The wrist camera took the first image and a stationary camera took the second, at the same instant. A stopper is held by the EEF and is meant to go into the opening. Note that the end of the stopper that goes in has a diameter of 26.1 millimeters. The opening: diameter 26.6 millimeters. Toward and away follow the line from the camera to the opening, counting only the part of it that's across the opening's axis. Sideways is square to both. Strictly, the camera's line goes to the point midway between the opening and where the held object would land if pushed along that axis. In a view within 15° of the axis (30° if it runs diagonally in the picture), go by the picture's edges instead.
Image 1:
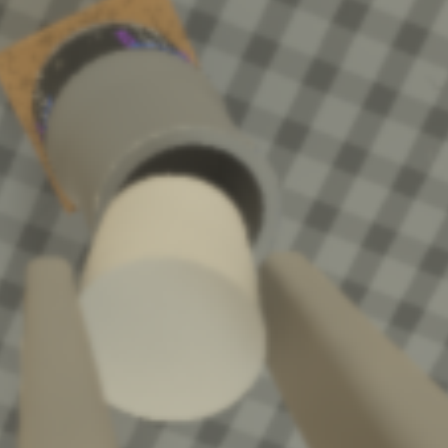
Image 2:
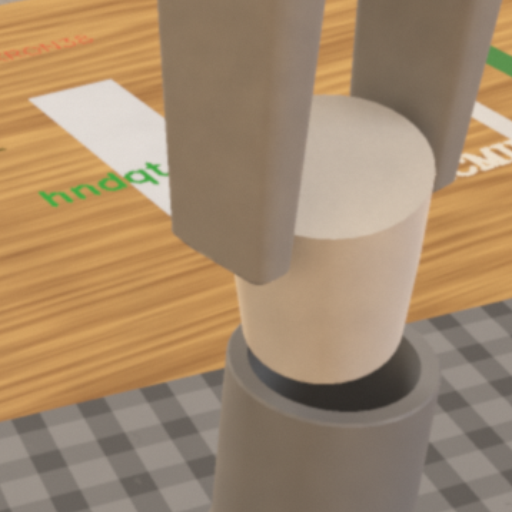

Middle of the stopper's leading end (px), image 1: x=171, y=240
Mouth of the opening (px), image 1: x=187, y=216
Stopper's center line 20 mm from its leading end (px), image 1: x=167, y=302
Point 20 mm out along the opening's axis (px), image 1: x=217, y=262
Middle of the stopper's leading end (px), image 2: x=322, y=321
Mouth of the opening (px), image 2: x=334, y=358
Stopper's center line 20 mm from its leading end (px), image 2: x=326, y=223
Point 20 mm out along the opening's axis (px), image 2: x=350, y=245
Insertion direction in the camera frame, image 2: [-0.10, 0.80, 0.59]
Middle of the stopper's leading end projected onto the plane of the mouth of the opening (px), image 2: x=315, y=371
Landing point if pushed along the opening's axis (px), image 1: x=160, y=220
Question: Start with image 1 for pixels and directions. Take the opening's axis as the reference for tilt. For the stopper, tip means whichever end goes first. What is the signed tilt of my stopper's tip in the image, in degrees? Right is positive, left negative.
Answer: 15°
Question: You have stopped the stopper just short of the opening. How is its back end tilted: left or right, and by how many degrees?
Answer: Left, 15°
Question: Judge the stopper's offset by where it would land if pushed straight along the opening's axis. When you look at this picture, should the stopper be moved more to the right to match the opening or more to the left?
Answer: right
